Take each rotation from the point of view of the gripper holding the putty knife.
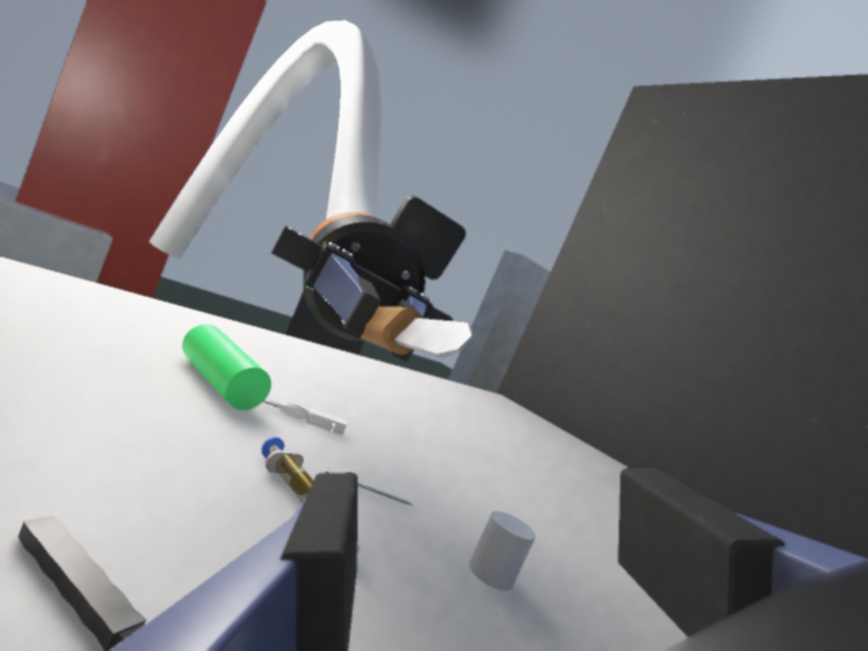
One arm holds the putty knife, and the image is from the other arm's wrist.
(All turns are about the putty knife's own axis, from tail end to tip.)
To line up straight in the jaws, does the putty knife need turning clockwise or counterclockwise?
Clockwise
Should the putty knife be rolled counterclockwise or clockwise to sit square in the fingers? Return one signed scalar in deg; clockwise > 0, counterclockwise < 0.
+19
